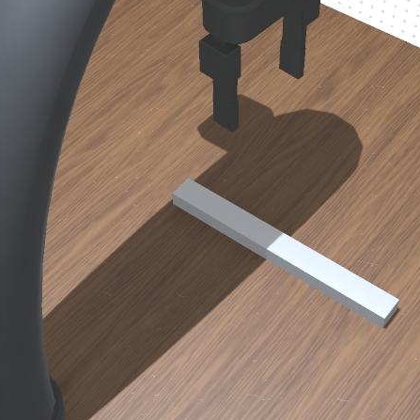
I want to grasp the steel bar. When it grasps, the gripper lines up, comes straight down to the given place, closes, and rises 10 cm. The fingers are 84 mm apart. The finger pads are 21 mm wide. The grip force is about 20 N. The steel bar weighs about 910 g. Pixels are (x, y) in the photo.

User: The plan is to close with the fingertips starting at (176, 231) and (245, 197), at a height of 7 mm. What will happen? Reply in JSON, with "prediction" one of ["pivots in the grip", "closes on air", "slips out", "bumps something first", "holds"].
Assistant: {"prediction": "pivots in the grip"}
